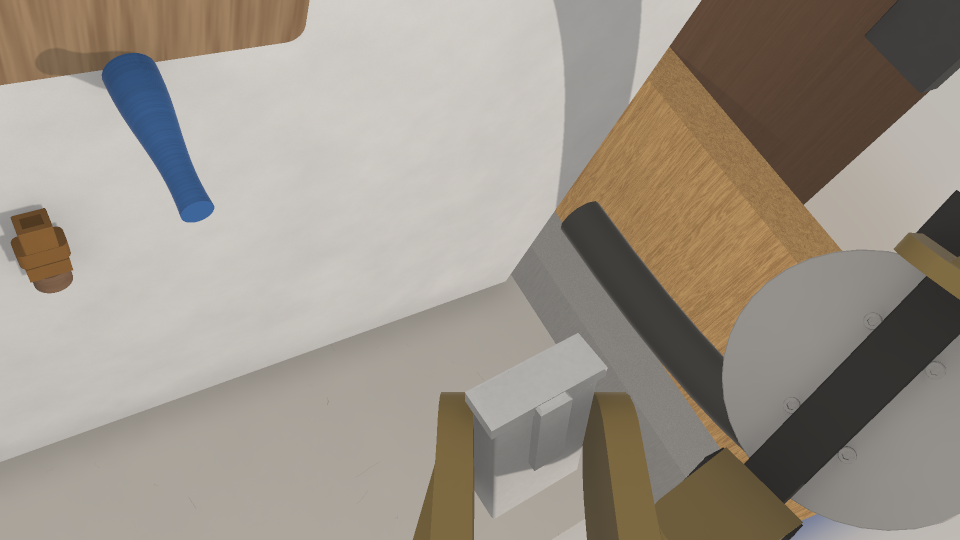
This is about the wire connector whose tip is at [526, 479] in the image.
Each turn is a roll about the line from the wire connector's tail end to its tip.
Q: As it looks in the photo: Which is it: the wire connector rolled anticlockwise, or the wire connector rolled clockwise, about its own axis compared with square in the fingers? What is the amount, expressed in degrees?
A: anticlockwise, 31.4 degrees

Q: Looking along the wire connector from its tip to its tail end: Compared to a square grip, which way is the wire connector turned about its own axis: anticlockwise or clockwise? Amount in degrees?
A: clockwise, 31.4 degrees

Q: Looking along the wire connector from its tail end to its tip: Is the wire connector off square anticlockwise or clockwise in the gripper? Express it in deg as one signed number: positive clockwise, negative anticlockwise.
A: -31.4

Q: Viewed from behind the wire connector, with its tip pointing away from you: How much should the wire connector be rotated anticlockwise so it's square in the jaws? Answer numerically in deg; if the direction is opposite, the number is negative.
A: -31.4
